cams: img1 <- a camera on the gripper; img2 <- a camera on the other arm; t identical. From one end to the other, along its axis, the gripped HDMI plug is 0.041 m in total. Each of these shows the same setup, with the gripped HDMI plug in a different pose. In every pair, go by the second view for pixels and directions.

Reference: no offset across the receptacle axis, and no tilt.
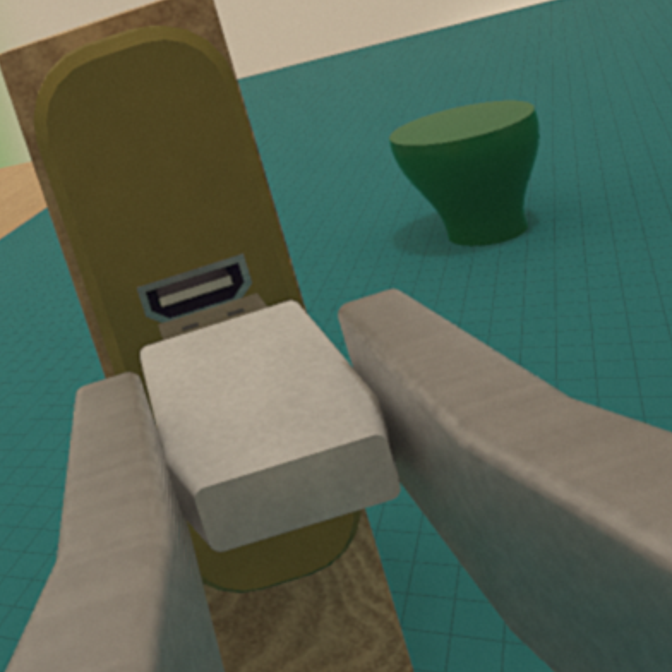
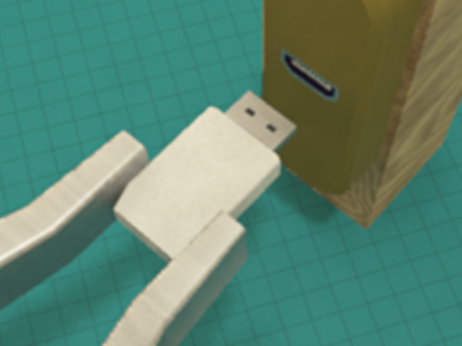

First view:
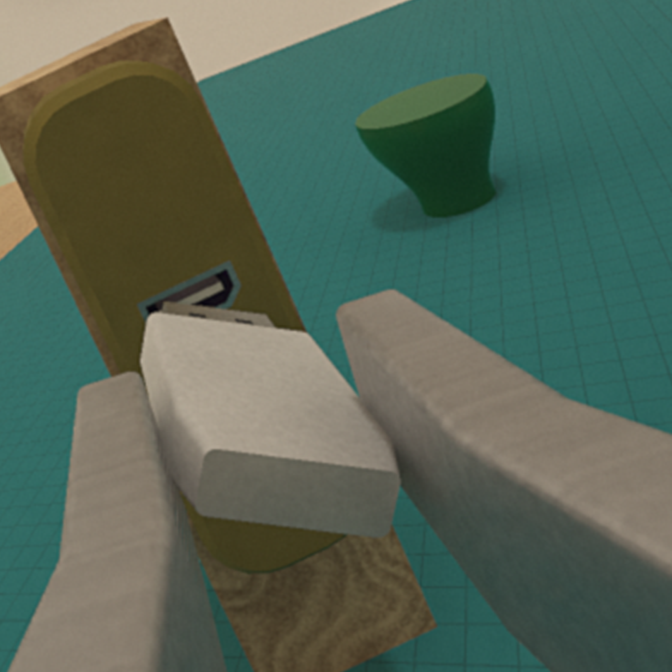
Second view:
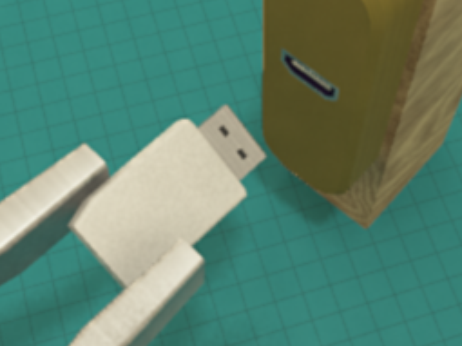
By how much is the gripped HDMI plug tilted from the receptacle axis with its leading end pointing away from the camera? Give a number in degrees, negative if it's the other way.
-1
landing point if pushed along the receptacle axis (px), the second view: (310, 65)

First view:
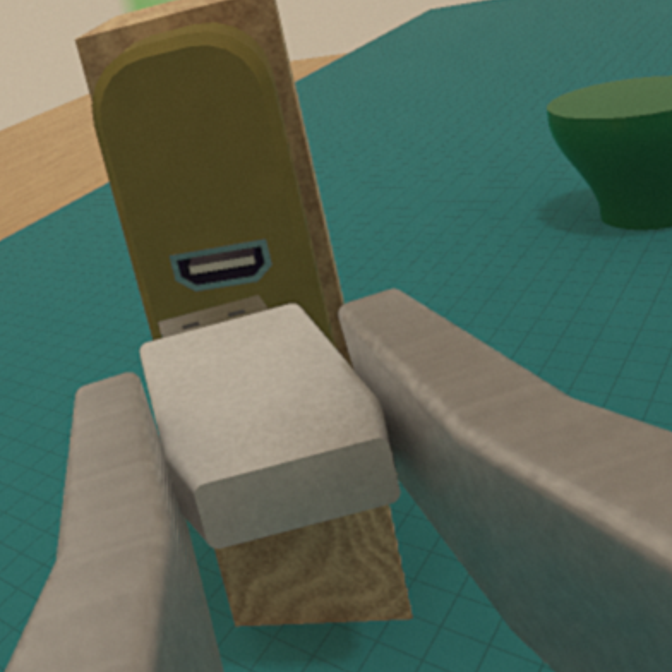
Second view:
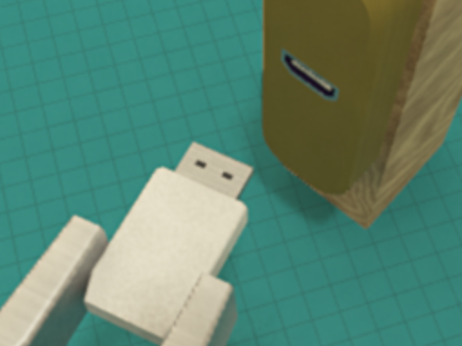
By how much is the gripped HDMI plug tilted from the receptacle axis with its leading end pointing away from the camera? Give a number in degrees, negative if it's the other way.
+8
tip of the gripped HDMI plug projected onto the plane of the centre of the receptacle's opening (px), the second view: (315, 69)

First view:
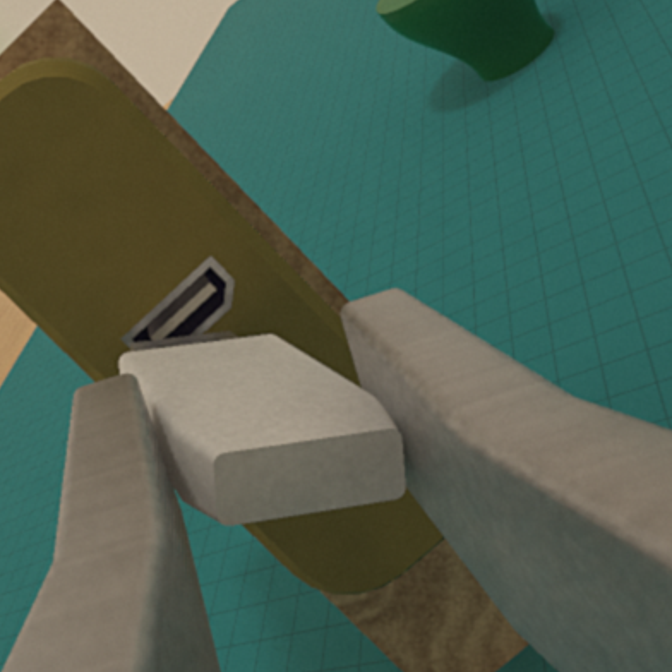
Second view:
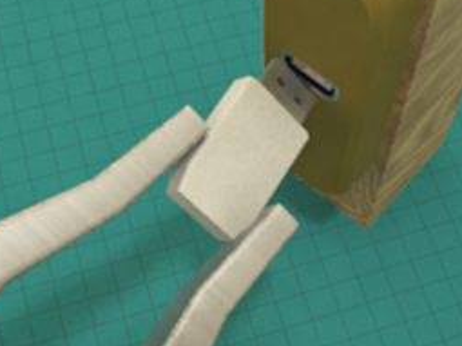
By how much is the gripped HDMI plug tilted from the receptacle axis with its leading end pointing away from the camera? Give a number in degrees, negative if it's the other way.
+4
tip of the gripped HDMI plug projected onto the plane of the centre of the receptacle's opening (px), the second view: (296, 76)
